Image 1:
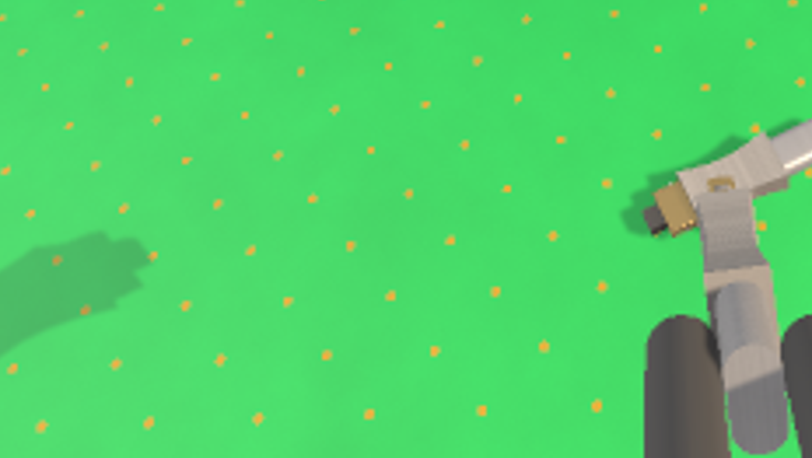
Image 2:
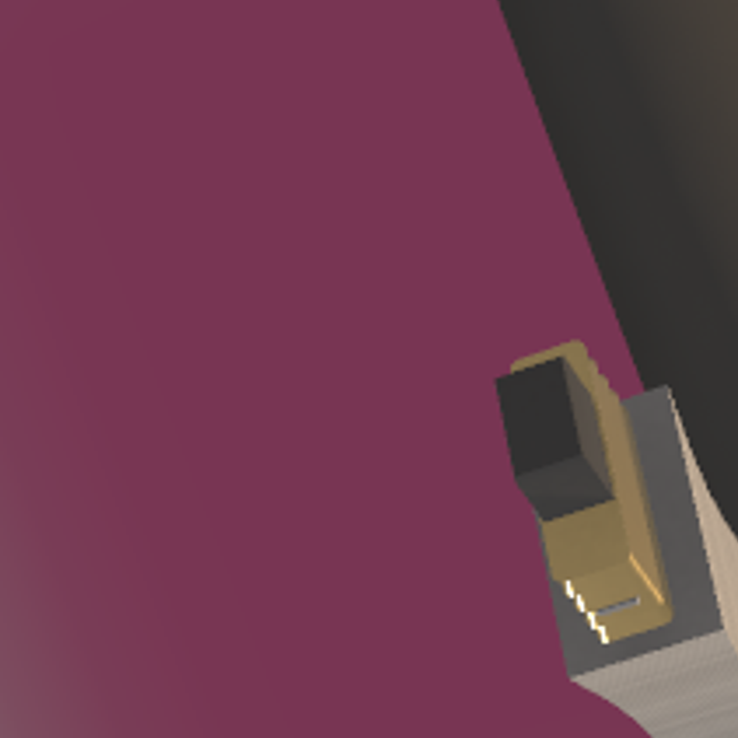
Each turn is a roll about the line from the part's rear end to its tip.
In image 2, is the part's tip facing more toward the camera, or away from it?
Toward

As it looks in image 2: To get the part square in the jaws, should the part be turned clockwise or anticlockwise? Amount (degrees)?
Anticlockwise, 7 deg
